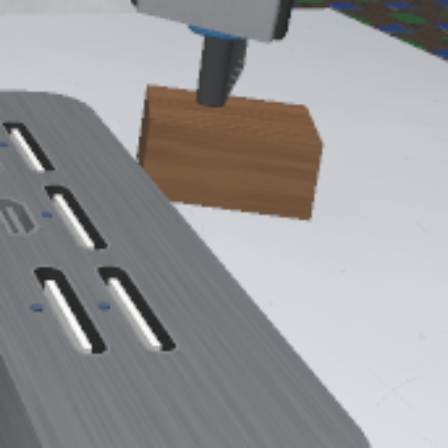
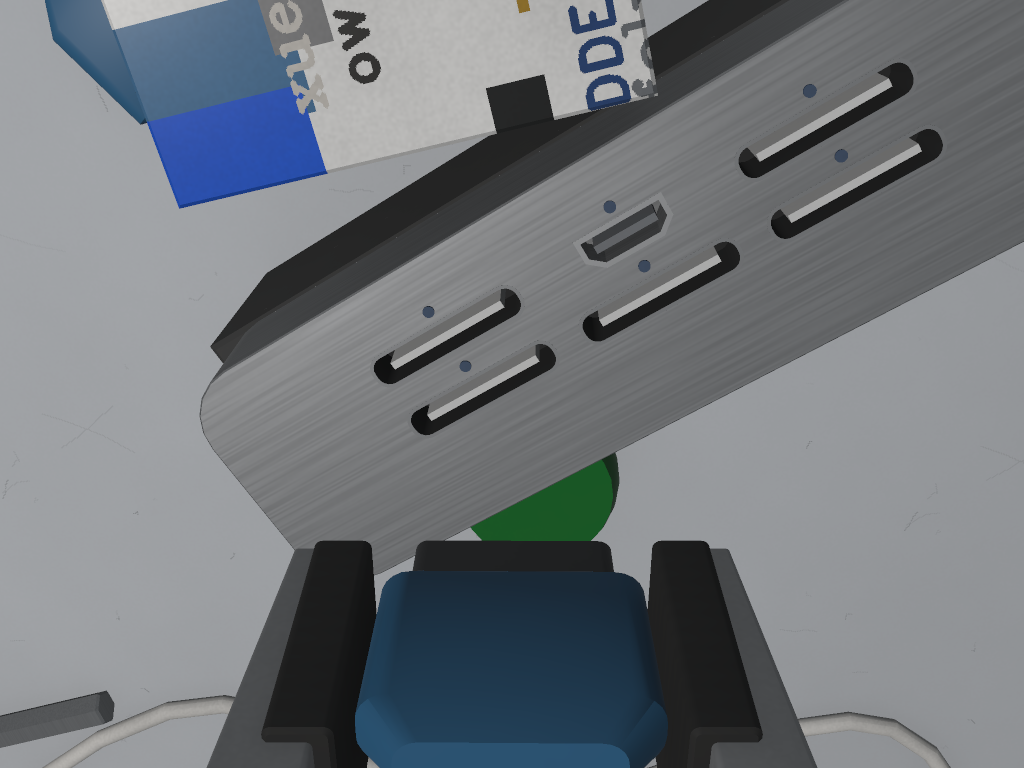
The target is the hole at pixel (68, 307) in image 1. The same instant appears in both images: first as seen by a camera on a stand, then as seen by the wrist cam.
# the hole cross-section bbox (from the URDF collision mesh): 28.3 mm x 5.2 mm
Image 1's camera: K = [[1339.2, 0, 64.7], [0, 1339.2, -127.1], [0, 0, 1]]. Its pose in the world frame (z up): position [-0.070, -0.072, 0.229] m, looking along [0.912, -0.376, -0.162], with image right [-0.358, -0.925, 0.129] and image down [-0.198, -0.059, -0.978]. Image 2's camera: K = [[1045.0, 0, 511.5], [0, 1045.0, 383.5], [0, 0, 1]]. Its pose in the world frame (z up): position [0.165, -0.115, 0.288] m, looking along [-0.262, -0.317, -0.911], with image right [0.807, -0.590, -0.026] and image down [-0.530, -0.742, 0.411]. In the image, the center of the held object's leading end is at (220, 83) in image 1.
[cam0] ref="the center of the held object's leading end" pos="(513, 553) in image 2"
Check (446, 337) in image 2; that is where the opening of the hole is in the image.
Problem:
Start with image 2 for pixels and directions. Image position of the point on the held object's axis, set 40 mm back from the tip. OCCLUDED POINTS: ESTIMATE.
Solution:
(510, 757)
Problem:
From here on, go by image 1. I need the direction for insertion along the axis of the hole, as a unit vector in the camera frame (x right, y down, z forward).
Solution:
[-0.13, 0.98, 0.16]
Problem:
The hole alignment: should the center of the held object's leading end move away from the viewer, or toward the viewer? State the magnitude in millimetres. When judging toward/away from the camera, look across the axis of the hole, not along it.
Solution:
Toward, 10 mm
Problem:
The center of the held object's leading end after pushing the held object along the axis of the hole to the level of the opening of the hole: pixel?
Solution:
(187, 301)
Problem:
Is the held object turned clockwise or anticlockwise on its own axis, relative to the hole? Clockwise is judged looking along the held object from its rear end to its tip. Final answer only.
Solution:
Clockwise
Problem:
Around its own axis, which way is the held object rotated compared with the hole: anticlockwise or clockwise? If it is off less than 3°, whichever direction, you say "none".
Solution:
Clockwise
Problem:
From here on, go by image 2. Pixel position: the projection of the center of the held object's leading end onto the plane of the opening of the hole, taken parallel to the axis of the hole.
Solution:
(519, 431)
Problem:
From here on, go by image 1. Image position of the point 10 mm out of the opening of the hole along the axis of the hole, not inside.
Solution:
(76, 250)
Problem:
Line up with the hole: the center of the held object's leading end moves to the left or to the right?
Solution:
Left
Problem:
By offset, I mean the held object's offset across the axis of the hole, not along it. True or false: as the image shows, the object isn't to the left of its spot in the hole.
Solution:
True
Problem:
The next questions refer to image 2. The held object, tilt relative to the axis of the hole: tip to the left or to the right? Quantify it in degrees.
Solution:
Left, 1°
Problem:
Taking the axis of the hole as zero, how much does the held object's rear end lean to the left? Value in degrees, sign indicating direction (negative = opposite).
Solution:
-1
